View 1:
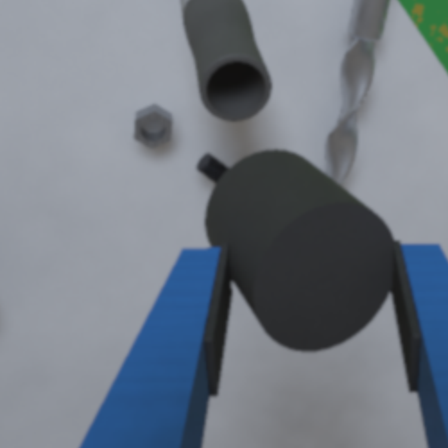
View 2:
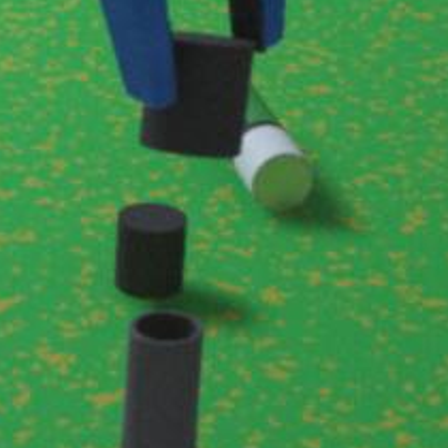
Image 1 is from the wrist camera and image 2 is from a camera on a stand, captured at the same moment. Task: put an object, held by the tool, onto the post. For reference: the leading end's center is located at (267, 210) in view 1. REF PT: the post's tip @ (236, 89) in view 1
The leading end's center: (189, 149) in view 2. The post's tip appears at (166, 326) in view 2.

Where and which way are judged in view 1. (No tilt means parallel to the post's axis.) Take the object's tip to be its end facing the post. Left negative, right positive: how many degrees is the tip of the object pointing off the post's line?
-13.8°
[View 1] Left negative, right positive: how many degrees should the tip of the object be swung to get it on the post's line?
13.8°
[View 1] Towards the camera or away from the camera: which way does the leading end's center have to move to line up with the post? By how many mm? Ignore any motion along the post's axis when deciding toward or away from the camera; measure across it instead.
towards, 3.5 mm
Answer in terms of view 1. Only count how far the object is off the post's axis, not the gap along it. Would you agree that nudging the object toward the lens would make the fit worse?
No
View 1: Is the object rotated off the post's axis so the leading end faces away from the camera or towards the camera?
away
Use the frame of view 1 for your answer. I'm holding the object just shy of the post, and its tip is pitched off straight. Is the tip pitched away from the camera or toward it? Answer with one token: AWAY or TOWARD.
AWAY
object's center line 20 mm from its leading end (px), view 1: (319, 268)
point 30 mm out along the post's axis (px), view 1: (255, 154)
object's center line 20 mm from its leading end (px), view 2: (201, 51)
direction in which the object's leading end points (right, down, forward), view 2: [-0.11, 0.97, 0.21]
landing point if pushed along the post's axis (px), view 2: (177, 333)
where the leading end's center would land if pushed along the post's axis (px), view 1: (237, 103)
